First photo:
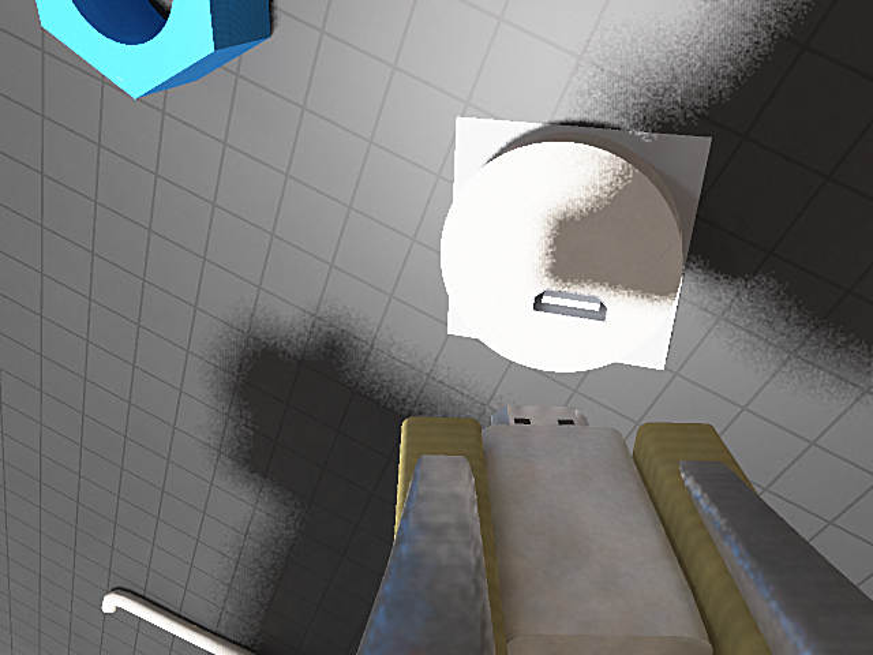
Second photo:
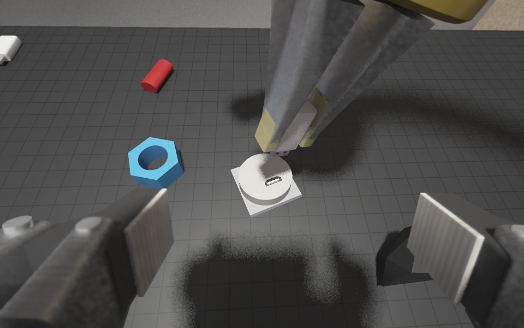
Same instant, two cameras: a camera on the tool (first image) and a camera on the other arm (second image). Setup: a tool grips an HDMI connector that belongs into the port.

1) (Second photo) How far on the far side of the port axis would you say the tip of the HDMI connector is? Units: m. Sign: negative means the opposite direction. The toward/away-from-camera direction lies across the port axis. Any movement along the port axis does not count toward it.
-0.001

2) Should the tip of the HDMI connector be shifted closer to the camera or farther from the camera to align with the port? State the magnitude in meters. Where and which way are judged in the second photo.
farther, 0.001 m

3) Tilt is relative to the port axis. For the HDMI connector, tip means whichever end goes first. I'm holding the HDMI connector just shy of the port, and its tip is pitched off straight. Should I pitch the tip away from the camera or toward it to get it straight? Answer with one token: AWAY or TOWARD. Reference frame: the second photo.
AWAY

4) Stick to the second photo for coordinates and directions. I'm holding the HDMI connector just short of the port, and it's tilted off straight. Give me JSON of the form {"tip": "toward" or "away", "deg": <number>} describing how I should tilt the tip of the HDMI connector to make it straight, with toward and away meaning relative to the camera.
{"tip": "away", "deg": 9}
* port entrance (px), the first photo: (569, 304)
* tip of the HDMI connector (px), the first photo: (538, 418)
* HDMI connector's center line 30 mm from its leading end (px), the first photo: (578, 573)
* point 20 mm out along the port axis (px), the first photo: (553, 348)
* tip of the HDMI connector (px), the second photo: (277, 154)
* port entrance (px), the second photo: (273, 180)
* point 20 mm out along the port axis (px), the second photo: (274, 168)
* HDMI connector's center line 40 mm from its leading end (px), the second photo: (300, 110)
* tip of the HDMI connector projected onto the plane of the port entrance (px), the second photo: (275, 182)
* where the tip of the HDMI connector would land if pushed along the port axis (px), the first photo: (574, 313)

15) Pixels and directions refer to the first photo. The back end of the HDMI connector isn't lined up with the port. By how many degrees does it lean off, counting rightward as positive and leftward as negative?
+18°

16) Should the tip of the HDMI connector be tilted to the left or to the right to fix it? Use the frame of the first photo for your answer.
The tip should be tilted to the right.
